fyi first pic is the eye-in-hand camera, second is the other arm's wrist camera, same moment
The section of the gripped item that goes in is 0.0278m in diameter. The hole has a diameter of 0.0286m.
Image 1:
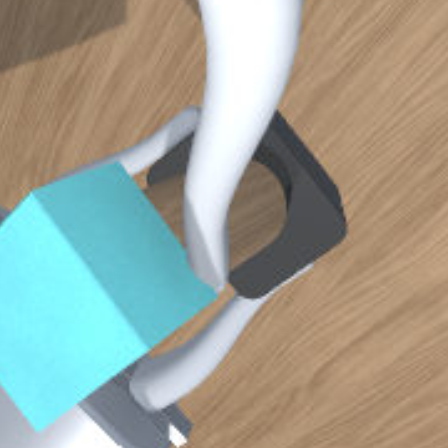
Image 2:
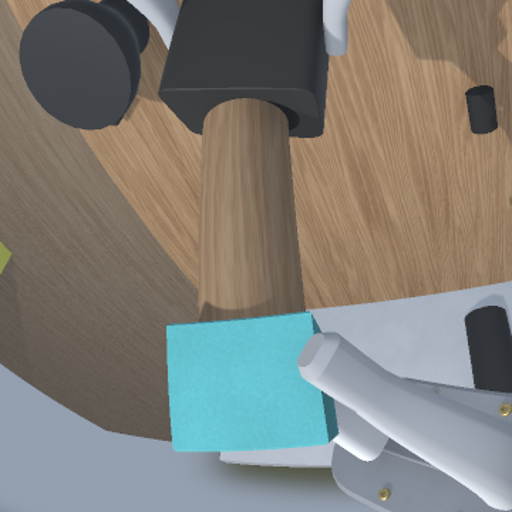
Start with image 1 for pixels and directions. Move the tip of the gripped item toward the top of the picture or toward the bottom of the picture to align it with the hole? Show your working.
Tip at [239, 204], hole at [241, 188]
Gap along the axis ≈ 4.5 mm
Pushed straight in, it lands at [240, 201]
Its miss has a component of 12.9 px toward the bottom of the picture
Scale that way ≈ 3.39 px/mm
Offset = 12.9 / 3.39 = 3.8 mm
Answer: up
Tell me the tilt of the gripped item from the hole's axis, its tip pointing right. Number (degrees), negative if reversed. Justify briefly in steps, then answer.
Tip at [239, 204]
50 mm back along its center line: [151, 251]
If it were straight, that would be at [221, 252]
The difference has a component of 71.4 px left
At about 4.52 px/mm, that's 71.4 / 4.52 = 15.8 mm
Its back end leans asin(15.8 / 50) = 18° that way, so its tip points right
Answer: 18
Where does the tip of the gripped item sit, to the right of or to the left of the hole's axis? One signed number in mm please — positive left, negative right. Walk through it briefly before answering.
Tip at [239, 204], hole at [241, 188]
Gap along the axis ≈ 4.5 mm
Pushed straight in, it lands at [240, 201]
Its miss has a component of 0.8 px left
Scale that way ≈ 3.55 px/mm
Offset = 0.8 / 3.55 = 0.2 mm
Answer: 0.2
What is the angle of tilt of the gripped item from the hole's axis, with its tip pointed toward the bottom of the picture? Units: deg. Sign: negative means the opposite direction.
0
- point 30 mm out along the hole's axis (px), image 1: [231, 211]
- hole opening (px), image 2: [257, 117]
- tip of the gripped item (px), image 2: [245, 127]
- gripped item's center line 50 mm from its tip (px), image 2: [250, 275]
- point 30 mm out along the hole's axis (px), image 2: [247, 206]
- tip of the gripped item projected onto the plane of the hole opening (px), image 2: [247, 114]
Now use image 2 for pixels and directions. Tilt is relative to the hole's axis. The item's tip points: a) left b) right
a
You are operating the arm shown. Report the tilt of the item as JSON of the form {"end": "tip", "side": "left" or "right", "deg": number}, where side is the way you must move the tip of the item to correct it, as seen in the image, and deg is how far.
{"end": "tip", "side": "right", "deg": 6}
